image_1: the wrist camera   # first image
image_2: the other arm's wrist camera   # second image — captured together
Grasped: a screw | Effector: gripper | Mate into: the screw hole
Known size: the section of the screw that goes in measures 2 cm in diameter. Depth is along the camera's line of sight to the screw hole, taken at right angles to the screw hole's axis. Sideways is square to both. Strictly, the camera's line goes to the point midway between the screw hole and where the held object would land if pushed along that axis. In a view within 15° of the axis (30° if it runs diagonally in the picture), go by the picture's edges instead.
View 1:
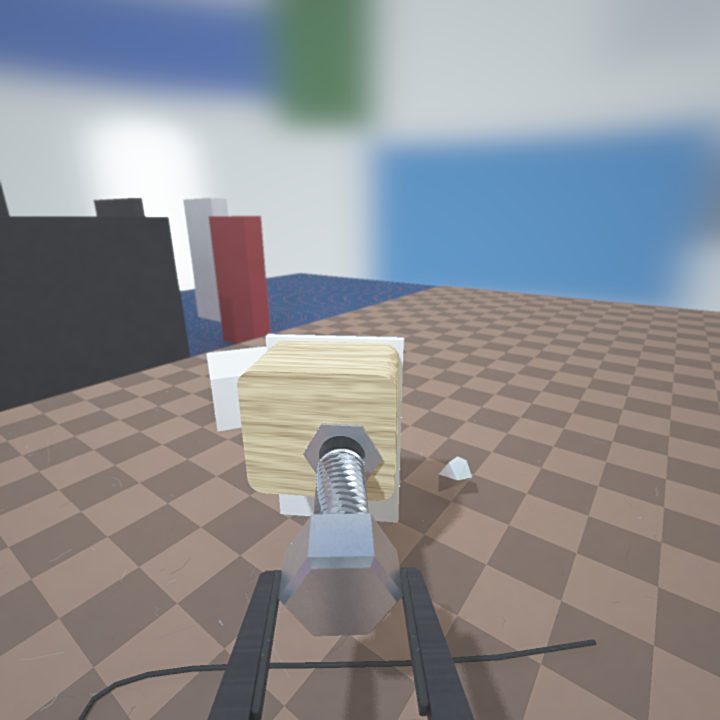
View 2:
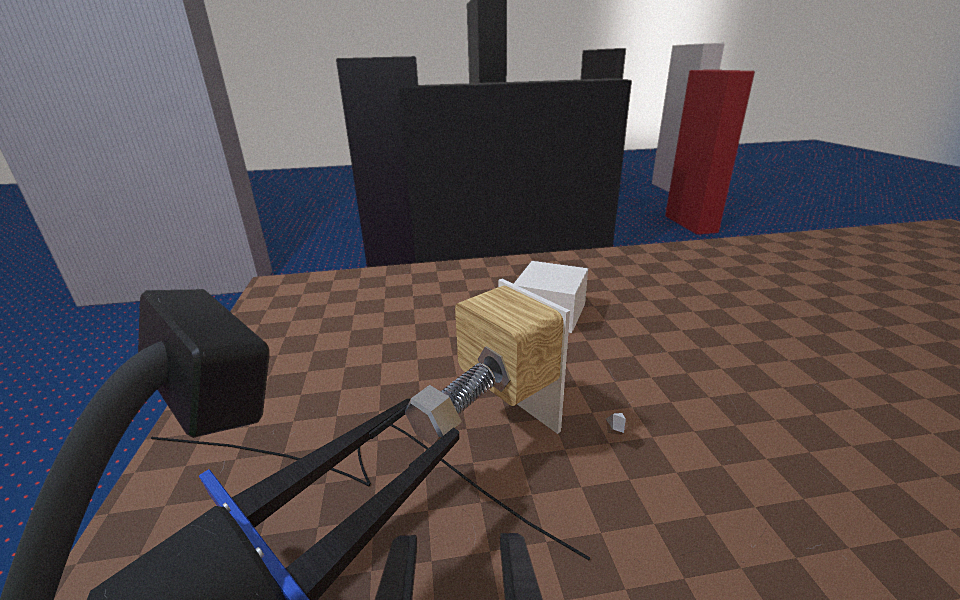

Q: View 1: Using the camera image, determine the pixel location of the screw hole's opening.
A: [342, 456]
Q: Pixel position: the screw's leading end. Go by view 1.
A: [341, 467]
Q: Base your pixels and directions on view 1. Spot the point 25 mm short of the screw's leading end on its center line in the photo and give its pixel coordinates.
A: [341, 510]
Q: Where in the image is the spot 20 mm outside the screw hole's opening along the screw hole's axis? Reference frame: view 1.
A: [334, 484]
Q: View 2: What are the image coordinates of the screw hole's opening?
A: [492, 369]
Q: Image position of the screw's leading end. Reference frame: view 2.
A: [485, 374]
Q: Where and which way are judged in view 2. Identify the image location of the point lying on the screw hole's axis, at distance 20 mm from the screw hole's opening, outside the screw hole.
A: [470, 380]
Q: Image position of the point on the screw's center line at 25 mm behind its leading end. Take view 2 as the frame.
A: [460, 393]
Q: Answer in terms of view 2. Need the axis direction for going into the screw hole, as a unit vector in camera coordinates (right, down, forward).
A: [0.77, -0.31, 0.55]
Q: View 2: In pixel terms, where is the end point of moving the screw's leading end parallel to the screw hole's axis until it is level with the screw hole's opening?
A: [493, 370]
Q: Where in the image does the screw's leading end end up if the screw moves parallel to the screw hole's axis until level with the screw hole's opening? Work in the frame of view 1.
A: [343, 457]
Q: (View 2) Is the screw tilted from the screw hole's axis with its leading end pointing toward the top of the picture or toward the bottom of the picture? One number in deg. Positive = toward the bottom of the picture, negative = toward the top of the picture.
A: -9
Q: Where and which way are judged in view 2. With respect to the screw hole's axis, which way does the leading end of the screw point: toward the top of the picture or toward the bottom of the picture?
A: up
